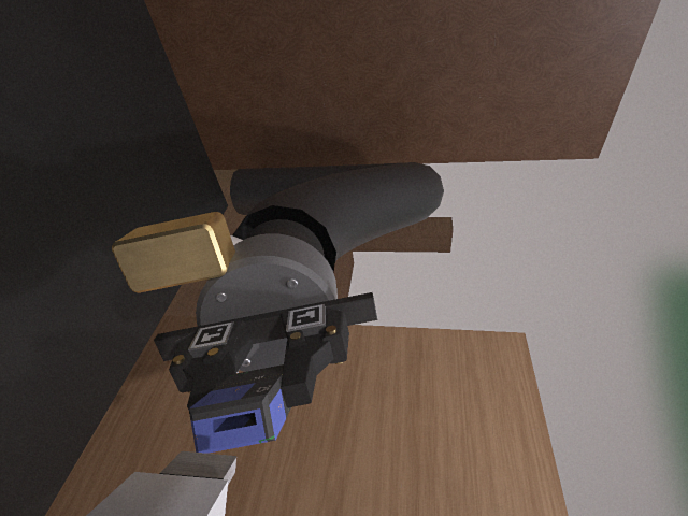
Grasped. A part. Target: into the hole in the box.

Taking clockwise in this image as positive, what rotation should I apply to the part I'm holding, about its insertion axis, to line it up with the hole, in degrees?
-16°
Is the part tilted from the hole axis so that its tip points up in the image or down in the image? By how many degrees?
down, 1°
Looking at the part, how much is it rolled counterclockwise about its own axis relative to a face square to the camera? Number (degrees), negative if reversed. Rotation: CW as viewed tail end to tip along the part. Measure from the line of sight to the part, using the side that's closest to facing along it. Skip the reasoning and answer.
33
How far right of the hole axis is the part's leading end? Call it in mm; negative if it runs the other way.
2.1
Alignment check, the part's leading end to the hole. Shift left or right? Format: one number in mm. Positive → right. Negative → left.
-2.1
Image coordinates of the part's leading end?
(208, 460)
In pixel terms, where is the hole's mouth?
(233, 422)
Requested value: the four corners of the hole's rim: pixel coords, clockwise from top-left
(211, 420), (254, 412), (256, 424), (213, 433)
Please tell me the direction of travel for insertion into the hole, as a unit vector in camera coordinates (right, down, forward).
[0.03, 0.05, 1.00]
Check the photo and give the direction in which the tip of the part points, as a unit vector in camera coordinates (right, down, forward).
[0.00, 0.06, 1.00]
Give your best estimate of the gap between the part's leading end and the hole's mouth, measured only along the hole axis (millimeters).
24.9 mm
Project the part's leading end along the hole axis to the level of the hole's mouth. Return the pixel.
(240, 420)
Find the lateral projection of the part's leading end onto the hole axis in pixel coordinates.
(200, 462)
